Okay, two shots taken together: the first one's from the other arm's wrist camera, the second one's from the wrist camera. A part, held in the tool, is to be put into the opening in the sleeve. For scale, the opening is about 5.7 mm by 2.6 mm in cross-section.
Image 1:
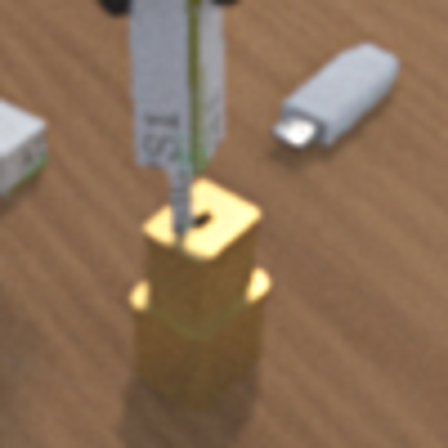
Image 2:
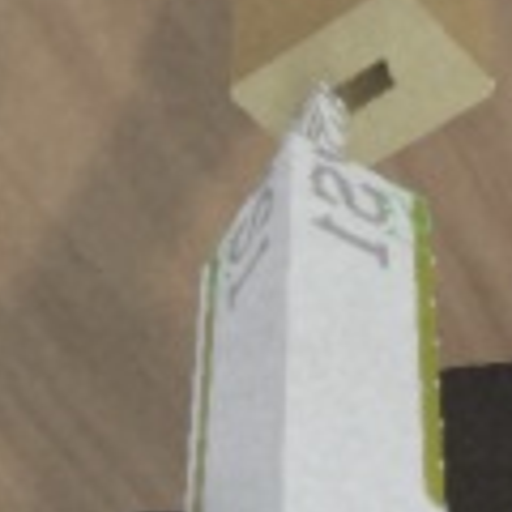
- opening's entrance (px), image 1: [201, 220]
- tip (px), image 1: [183, 227]
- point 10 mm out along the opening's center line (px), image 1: [203, 174]
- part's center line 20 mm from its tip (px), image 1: [180, 121]
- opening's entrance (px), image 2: [362, 90]
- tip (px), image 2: [315, 115]
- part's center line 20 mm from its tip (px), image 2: [313, 280]
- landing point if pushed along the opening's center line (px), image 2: [315, 109]
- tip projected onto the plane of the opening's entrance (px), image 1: [183, 230]

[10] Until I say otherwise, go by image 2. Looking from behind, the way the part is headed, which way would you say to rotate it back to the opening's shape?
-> Clockwise.

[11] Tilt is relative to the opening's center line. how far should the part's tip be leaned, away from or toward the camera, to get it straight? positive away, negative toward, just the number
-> -9°

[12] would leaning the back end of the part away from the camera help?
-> yes

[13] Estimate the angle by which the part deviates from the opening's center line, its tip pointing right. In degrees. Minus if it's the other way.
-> 0

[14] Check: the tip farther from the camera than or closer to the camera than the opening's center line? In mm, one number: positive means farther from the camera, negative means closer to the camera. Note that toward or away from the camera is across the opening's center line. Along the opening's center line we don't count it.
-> 2

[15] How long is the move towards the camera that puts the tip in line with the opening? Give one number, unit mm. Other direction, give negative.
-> 2
